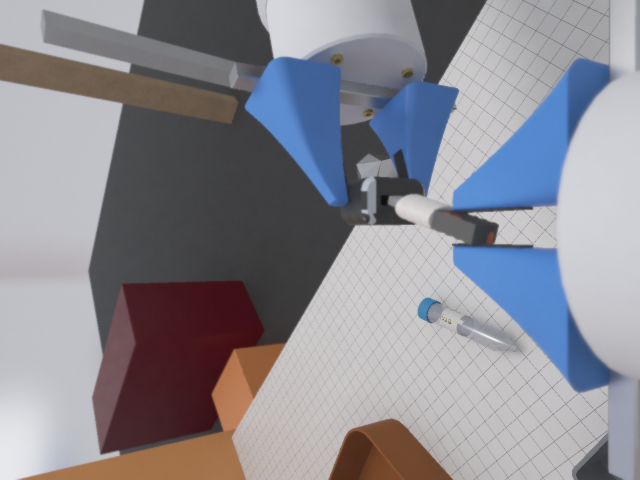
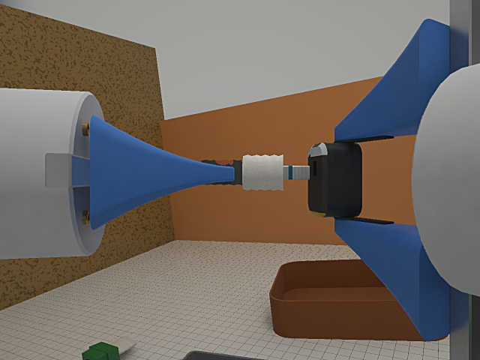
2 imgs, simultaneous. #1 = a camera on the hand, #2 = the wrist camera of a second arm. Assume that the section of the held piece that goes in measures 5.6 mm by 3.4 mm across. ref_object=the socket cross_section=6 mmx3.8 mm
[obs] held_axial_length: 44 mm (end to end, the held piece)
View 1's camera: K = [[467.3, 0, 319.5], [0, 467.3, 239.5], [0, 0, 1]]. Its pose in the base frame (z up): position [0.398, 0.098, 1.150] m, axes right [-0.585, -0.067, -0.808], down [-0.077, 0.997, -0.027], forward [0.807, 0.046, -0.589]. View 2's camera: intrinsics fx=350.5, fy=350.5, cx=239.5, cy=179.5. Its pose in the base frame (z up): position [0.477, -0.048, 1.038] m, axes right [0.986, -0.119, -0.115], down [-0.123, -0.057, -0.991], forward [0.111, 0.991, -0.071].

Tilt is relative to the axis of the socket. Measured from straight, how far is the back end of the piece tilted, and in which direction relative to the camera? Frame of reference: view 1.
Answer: 2.0°, toward the camera

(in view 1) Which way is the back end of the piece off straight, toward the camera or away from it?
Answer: Toward the camera, by 2.0°.
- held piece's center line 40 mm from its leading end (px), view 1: [475, 230]
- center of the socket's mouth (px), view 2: [314, 168]
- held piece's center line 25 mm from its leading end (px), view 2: [247, 172]
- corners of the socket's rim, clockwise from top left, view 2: [313, 161], [316, 160], [316, 175], [313, 176]
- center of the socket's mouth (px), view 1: [386, 200]
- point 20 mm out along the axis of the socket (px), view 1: [423, 196]
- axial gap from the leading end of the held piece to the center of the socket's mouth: 2 mm
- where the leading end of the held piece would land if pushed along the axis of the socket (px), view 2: [314, 172]
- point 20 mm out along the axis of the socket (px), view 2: [266, 168]
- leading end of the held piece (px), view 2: [309, 172]
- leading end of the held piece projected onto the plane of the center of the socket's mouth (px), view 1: [390, 200]

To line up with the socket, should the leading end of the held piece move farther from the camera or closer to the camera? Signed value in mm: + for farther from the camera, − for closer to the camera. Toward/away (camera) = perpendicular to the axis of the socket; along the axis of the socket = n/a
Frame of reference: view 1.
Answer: -2

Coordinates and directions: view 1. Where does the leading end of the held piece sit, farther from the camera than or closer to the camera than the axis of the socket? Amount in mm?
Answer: farther, 2 mm

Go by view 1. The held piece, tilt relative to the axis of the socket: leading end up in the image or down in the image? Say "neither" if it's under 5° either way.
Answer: up

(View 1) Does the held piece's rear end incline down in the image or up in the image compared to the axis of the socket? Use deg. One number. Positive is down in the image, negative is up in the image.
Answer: 16.2
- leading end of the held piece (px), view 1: [394, 200]
